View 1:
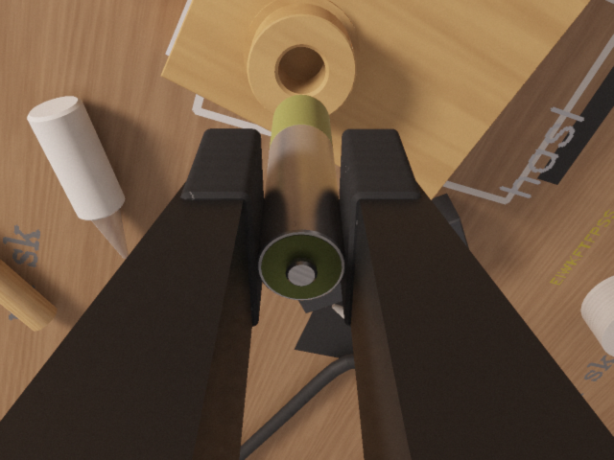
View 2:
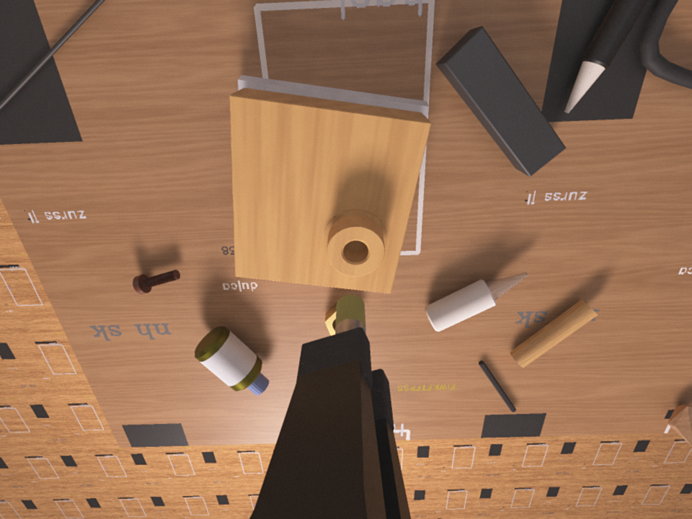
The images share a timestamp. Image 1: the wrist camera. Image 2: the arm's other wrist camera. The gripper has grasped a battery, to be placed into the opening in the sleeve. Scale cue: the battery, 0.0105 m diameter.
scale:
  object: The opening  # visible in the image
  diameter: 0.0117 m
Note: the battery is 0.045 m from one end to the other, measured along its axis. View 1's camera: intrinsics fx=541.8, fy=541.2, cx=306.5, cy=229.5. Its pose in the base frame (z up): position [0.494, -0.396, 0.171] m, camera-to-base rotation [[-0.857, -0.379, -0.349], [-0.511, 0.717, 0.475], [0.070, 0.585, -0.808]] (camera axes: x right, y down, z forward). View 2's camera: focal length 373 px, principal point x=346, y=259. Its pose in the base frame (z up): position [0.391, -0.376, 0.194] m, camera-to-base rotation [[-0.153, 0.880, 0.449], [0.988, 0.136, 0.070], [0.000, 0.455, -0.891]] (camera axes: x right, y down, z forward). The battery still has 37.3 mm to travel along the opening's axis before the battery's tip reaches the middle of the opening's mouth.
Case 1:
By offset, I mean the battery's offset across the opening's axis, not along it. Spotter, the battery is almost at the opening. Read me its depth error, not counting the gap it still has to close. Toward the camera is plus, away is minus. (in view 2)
-1.1 mm
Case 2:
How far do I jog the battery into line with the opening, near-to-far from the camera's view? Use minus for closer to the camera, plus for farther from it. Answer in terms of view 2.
-1.1 mm
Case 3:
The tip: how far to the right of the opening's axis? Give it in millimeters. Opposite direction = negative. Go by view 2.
-2.5
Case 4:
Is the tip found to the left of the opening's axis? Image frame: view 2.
Yes
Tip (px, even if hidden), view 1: x=301, y=121
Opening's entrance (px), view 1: x=301, y=72
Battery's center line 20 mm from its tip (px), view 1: x=301, y=172
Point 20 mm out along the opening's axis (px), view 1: x=301, y=101
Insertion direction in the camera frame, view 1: [-0.01, -0.56, 0.83]
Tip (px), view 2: x=350, y=305
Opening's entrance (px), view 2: x=355, y=252
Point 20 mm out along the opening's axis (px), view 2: x=356, y=276
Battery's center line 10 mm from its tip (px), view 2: x=350, y=323
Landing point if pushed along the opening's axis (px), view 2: x=350, y=254
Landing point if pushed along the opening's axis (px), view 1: x=301, y=60
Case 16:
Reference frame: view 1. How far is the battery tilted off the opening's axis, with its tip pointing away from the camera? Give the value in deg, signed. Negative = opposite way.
0
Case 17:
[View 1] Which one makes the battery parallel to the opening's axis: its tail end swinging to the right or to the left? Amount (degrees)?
0°
